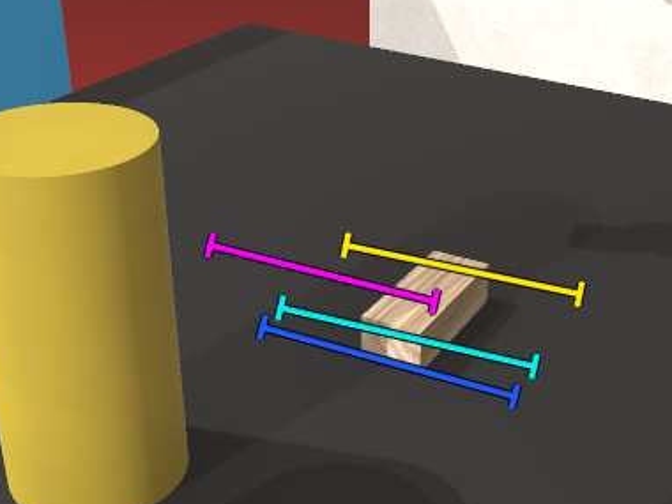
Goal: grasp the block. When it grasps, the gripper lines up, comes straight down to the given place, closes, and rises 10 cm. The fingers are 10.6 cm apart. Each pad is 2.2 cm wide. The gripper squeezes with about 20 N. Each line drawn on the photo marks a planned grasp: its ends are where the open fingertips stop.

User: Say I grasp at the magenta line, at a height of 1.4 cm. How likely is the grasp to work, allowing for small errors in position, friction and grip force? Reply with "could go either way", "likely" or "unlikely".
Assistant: unlikely
